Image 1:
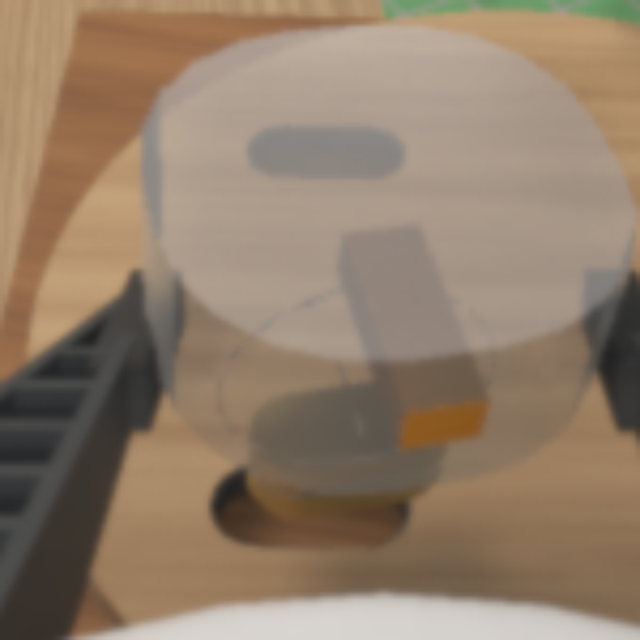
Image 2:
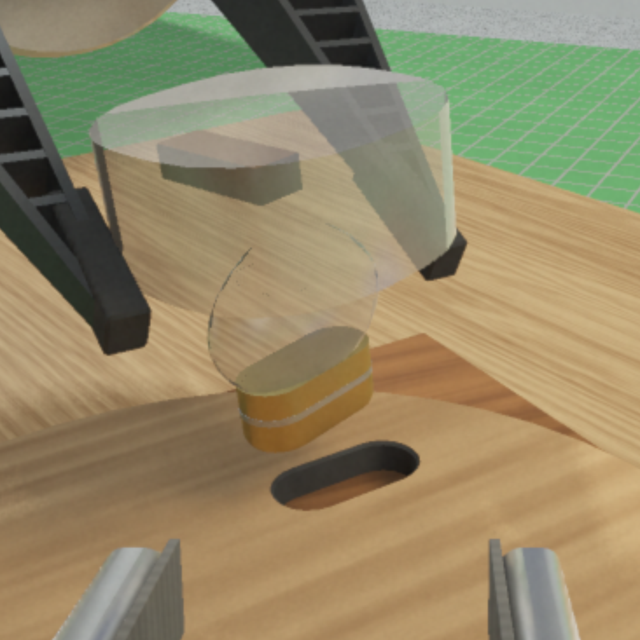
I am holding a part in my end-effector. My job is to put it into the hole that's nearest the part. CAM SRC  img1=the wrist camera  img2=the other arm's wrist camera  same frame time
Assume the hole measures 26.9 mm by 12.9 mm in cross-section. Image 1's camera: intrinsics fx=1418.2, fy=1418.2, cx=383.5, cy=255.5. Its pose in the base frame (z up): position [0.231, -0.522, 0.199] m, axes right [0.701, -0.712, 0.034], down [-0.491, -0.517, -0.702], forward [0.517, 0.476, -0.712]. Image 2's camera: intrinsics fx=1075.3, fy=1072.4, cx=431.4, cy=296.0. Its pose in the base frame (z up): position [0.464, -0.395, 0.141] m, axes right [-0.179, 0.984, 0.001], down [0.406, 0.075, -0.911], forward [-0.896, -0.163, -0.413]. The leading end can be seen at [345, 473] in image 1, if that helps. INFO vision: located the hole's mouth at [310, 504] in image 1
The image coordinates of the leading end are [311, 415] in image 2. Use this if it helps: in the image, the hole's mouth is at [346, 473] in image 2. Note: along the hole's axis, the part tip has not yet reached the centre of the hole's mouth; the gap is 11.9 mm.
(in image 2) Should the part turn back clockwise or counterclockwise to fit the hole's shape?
clockwise
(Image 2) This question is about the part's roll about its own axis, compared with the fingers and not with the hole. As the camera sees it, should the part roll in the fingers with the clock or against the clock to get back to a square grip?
with the clock
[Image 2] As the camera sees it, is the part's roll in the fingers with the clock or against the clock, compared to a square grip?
against the clock
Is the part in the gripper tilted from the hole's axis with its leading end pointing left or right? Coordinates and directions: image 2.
right
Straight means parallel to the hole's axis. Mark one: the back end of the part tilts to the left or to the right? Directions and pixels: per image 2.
left
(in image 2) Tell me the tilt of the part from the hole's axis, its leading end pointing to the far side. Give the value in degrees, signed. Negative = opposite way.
1
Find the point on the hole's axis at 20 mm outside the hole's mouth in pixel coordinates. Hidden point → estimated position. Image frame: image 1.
[310, 415]
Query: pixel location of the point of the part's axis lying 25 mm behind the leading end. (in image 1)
[362, 352]
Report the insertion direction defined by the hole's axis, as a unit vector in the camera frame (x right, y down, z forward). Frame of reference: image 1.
[-0.03, 0.70, 0.71]
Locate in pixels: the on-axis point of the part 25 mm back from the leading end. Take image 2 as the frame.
[294, 284]
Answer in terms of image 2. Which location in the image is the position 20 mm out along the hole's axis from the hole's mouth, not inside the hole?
[343, 374]
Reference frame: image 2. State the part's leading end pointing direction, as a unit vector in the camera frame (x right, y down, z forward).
[0.06, 0.90, 0.44]
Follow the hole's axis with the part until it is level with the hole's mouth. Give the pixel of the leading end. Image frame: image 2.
[314, 473]
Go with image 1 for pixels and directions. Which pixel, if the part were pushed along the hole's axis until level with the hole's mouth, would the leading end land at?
[344, 524]
